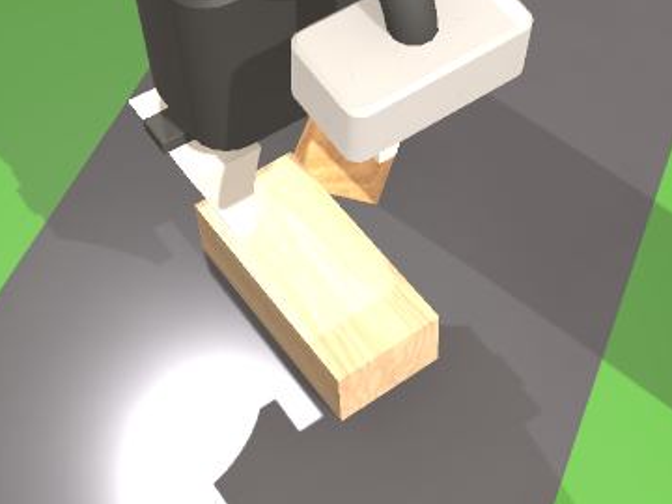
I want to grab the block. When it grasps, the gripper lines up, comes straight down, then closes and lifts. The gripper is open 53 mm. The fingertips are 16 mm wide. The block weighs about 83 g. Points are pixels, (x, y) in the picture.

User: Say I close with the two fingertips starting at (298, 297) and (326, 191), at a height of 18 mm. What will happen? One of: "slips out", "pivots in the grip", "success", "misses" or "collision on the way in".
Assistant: collision on the way in
